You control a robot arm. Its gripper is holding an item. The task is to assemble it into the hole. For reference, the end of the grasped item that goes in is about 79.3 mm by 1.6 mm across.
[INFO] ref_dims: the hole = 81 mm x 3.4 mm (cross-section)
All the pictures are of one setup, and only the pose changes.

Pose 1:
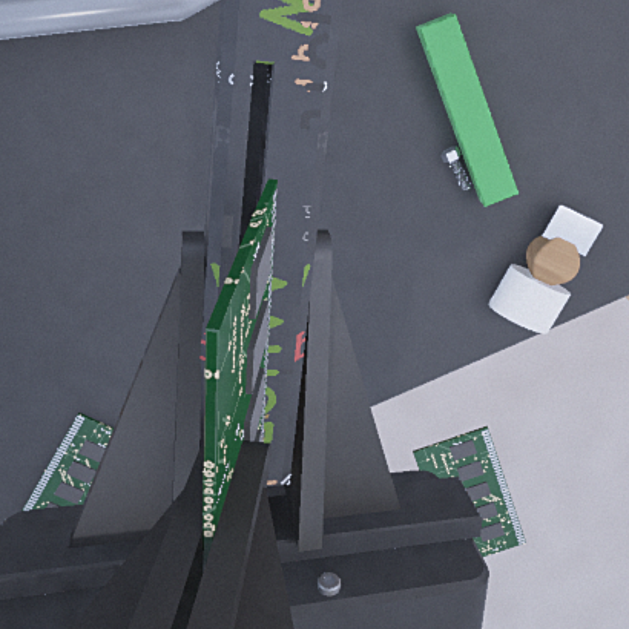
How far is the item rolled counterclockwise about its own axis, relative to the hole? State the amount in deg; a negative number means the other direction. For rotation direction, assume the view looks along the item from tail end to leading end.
2
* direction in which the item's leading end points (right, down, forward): [0.05, -0.38, 0.92]
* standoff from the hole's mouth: 5.8 mm

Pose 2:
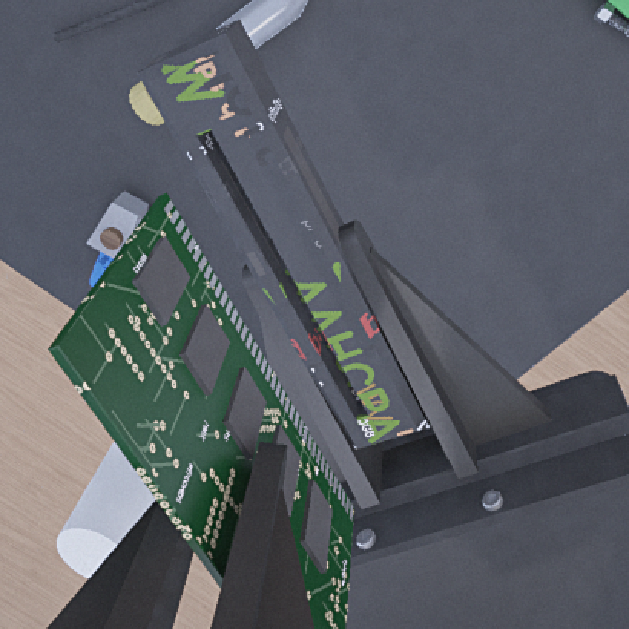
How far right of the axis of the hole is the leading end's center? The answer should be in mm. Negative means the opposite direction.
-0.5
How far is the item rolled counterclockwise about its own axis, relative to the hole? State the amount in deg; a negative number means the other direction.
0
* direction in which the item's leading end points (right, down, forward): [0.05, -0.38, 0.92]
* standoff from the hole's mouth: 26.6 mm

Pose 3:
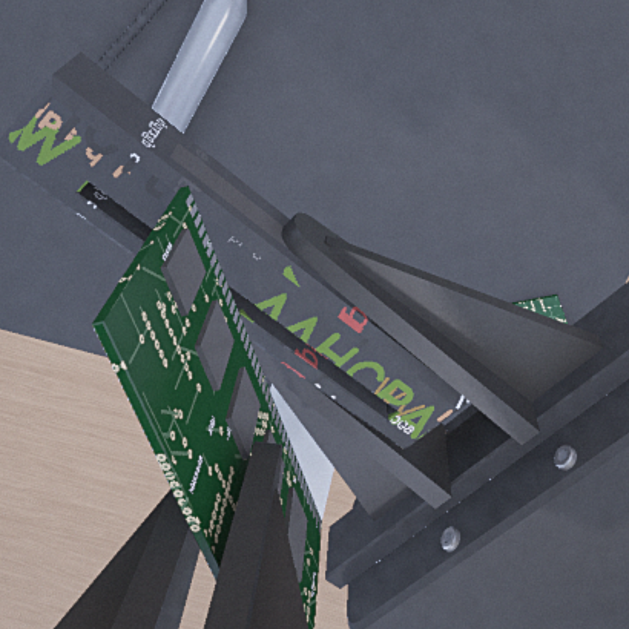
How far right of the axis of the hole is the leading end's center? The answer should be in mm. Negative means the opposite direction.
3.8
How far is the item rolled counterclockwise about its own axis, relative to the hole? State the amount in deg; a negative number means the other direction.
-30
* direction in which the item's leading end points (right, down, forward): [0.01, -0.34, 0.94]
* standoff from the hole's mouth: 9.8 mm

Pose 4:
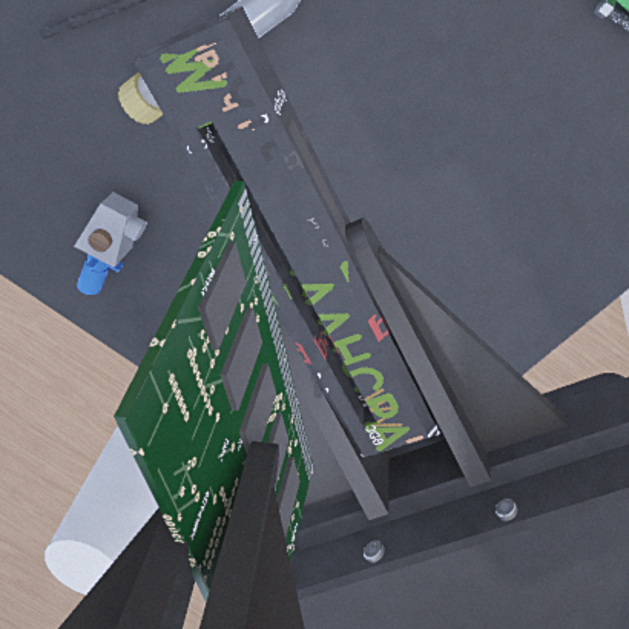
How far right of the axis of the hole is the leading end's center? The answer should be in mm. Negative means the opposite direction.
-0.2
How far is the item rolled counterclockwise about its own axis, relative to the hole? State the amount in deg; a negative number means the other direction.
-20
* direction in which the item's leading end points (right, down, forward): [0.17, -0.58, 0.80]
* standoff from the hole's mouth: 20.4 mm

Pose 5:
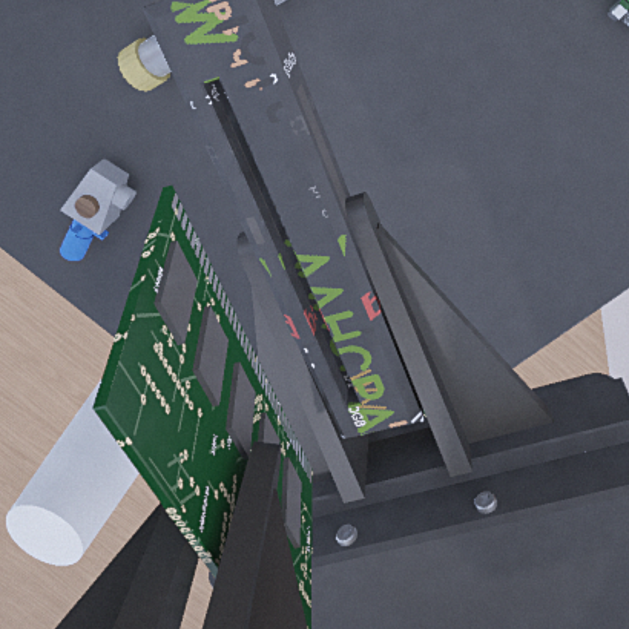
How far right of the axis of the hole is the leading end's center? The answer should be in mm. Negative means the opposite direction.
-2.3
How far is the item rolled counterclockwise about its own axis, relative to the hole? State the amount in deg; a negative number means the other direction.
-5
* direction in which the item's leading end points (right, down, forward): [-0.05, -0.54, 0.84]
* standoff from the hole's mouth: 18.6 mm

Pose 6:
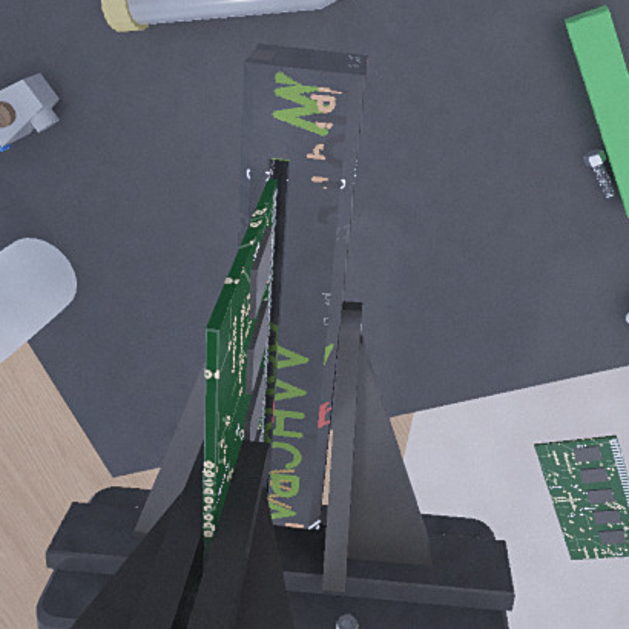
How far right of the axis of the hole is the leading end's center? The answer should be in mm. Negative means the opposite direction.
0.0
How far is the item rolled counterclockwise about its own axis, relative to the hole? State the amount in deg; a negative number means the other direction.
0
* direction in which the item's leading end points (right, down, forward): [0.05, -0.38, 0.92]
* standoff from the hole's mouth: 5.8 mm

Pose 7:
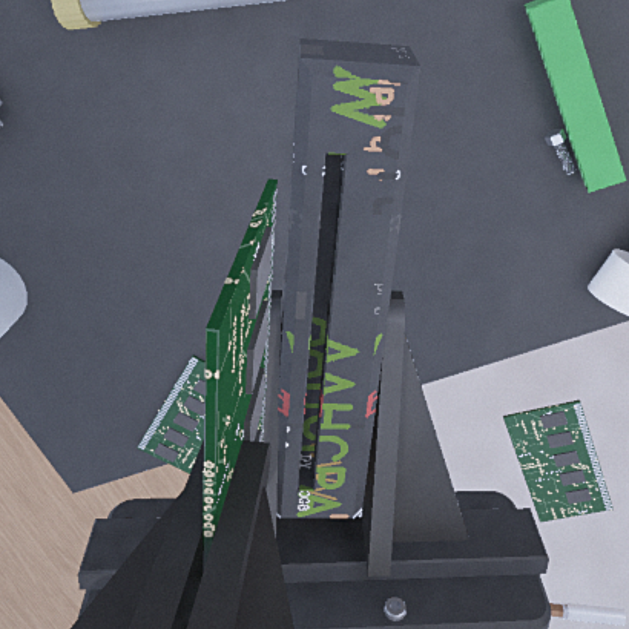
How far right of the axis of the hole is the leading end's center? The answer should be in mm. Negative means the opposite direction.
-10.8
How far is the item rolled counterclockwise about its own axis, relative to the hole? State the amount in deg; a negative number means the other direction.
0
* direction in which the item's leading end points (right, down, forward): [0.05, -0.38, 0.92]
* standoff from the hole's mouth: 5.2 mm

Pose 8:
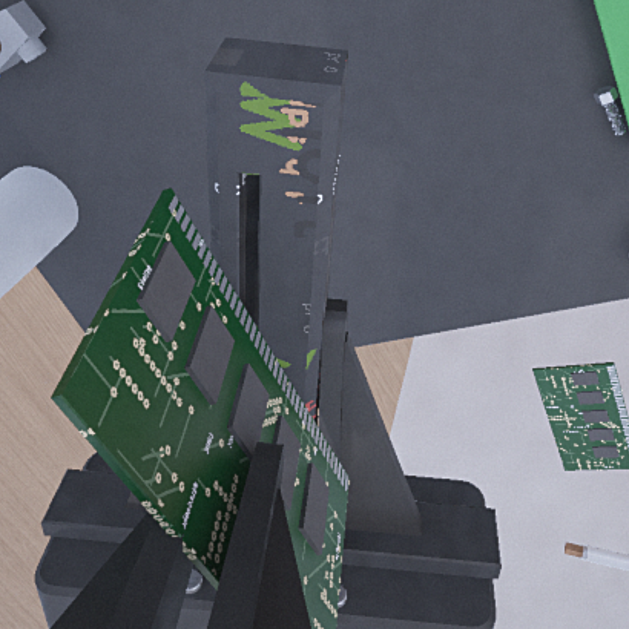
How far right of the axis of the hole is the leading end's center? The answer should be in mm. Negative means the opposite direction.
3.9
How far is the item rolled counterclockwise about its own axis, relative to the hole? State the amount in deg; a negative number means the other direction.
26
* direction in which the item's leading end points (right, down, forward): [0.07, -0.52, 0.85]
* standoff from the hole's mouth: 0.5 mm
